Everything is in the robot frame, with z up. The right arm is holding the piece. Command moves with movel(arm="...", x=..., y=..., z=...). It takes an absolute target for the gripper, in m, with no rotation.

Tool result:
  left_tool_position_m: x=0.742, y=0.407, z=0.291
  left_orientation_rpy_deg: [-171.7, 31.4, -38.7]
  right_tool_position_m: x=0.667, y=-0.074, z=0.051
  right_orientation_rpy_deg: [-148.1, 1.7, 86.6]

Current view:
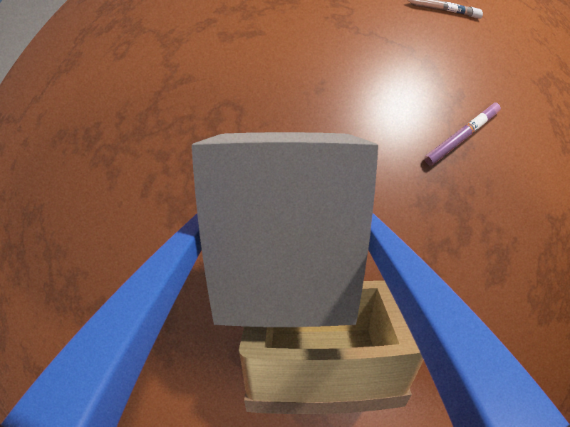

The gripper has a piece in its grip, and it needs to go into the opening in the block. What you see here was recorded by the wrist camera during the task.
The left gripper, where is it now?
x=0.742, y=0.407, z=0.291
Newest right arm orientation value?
[-148.1, 1.7, 86.6]
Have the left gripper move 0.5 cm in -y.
movel(arm="left", x=0.742, y=0.402, z=0.291)
